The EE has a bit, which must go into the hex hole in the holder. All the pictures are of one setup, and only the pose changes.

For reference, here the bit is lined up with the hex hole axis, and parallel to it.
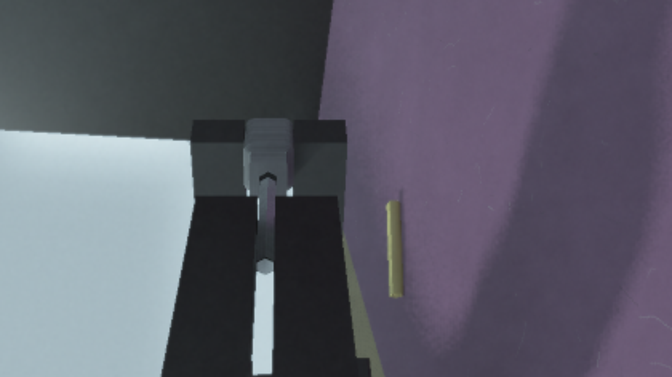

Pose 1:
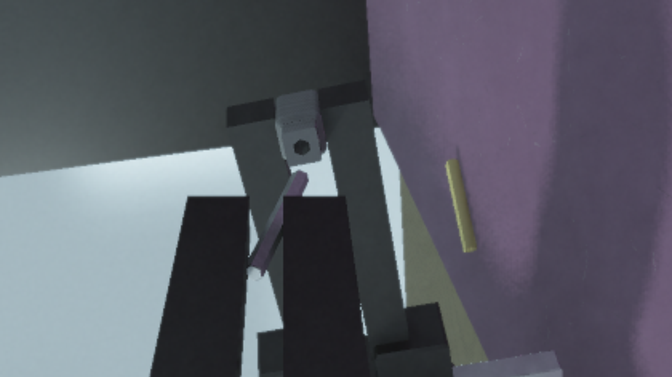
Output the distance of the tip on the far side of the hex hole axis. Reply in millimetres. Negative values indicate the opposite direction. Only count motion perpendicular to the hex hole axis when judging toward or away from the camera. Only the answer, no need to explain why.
-2.7

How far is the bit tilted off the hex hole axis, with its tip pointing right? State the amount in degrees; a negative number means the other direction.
16

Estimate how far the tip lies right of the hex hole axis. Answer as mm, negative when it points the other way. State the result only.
-0.5

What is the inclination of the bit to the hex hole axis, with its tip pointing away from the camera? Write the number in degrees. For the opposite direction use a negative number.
-7
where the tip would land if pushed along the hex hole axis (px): (299, 136)
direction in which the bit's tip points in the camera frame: [0.28, -0.54, 0.79]
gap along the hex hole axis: 22.8 mm

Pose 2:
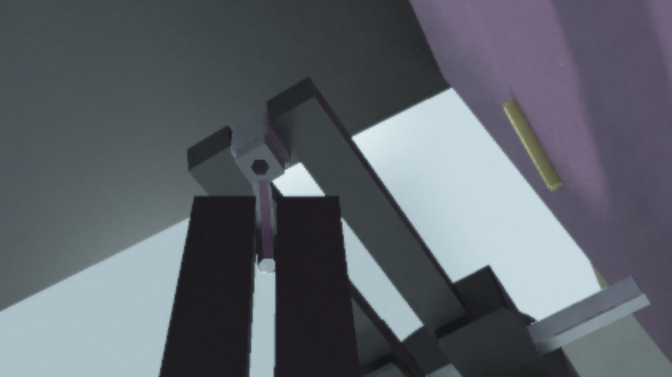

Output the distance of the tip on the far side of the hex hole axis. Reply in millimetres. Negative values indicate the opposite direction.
-0.9

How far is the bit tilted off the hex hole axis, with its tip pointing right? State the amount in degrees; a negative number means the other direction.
-3

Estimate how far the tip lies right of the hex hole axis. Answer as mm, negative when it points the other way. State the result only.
0.6

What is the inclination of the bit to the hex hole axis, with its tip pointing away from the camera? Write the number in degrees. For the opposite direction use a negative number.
1
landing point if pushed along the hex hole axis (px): (263, 163)
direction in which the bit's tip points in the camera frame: [-0.04, -0.44, 0.90]
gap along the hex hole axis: 12.2 mm

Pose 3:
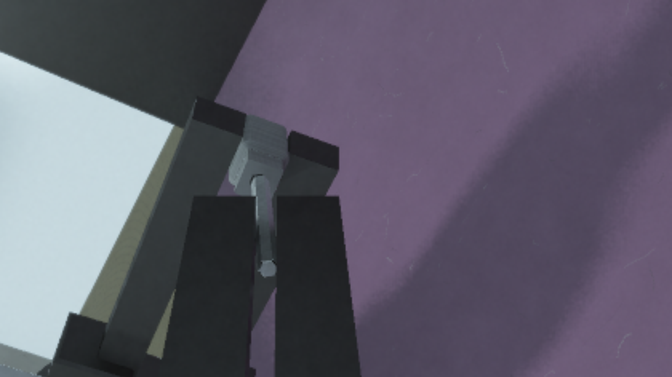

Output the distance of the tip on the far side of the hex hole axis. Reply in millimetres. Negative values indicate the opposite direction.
-0.9

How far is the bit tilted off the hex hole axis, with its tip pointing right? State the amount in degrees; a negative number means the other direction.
-2

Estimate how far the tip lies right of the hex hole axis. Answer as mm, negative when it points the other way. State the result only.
0.3

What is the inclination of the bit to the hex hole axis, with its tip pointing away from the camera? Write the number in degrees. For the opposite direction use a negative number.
-1
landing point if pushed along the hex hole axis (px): (260, 178)
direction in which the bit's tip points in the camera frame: [-0.05, -0.48, 0.87]
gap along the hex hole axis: 2.1 mm

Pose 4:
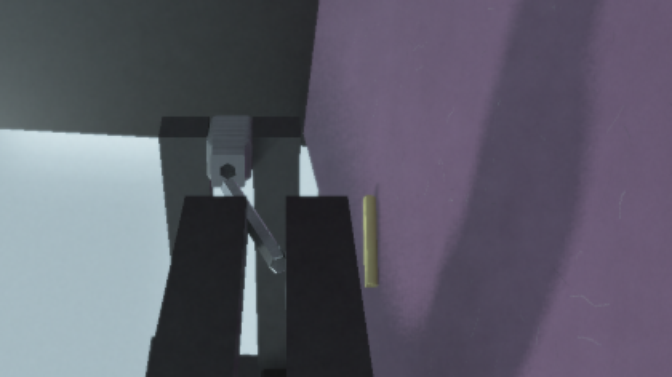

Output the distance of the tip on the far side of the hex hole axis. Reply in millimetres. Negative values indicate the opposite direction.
-7.8

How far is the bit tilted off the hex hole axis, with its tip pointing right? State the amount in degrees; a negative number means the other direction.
-18

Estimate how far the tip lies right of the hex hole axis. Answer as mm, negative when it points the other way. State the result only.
0.7
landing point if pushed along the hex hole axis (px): (234, 142)
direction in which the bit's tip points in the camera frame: [-0.30, -0.44, 0.85]
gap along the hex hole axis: 24.8 mm

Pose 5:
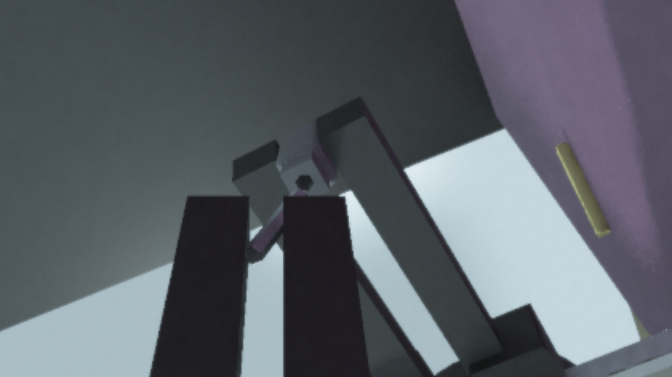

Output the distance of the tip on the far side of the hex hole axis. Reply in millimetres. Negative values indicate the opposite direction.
-1.0

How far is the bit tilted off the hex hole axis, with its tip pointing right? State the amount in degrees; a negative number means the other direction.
11

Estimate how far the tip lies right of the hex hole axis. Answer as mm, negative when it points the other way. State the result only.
-0.7

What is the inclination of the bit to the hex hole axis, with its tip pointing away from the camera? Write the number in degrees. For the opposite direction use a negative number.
4
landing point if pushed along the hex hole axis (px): (302, 178)
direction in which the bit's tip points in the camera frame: [0.27, -0.33, 0.91]
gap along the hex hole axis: 10.4 mm

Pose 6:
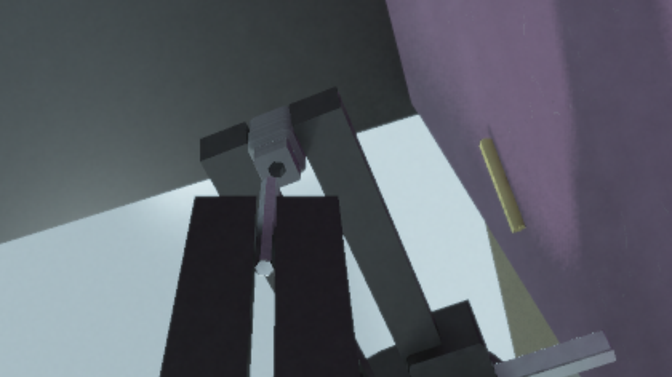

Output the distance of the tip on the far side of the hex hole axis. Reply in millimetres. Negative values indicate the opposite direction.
-0.8

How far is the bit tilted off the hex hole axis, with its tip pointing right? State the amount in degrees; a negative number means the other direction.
1

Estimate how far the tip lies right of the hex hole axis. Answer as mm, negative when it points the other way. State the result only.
-1.5

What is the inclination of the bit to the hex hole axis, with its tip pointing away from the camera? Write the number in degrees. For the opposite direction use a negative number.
-1
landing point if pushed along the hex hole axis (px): (270, 166)
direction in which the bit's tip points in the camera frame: [0.03, -0.47, 0.88]
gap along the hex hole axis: 9.2 mm

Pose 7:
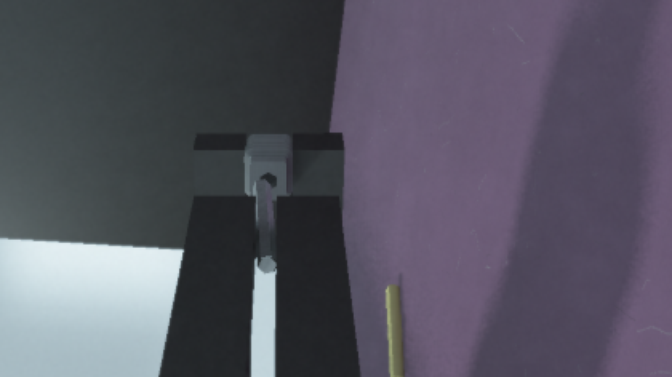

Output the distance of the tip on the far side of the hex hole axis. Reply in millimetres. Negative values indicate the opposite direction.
-1.2

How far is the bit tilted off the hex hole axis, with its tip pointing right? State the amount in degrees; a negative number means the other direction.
-4

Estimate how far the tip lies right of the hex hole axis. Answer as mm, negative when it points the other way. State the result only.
-1.4

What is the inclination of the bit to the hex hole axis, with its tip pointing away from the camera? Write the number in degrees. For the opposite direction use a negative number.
-8
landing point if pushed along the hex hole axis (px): (262, 176)
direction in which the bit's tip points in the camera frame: [-0.04, -0.44, 0.90]
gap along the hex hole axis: 8.7 mm
